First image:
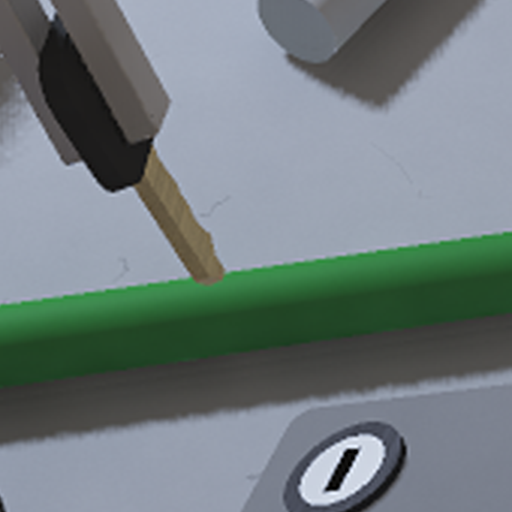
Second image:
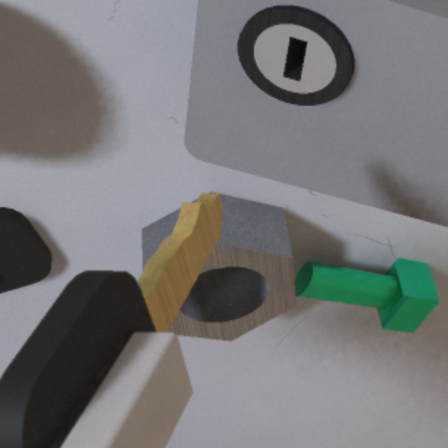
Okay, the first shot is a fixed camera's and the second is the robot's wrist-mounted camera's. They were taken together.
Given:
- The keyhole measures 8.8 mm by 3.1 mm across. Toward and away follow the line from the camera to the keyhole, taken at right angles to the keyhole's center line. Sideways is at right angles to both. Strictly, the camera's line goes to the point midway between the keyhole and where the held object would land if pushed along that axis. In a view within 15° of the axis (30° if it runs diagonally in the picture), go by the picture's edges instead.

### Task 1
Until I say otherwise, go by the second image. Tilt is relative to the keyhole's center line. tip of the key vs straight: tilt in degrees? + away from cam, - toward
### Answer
+3°
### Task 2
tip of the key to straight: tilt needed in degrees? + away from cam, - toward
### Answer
-3°
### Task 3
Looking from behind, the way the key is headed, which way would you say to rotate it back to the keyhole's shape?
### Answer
Clockwise.
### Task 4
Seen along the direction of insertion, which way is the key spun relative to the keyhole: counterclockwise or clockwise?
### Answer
It's spun counterclockwise.
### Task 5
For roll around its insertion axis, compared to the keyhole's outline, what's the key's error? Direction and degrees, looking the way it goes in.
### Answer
Counterclockwise 19°
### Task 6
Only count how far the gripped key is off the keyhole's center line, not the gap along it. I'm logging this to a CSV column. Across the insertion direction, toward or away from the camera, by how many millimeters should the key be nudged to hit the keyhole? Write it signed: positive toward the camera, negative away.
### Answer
-1.5
